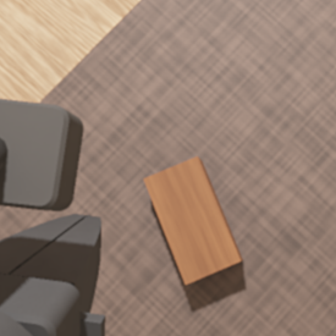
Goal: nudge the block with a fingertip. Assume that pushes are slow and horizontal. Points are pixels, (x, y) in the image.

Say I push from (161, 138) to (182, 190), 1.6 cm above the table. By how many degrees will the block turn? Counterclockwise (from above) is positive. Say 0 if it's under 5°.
0
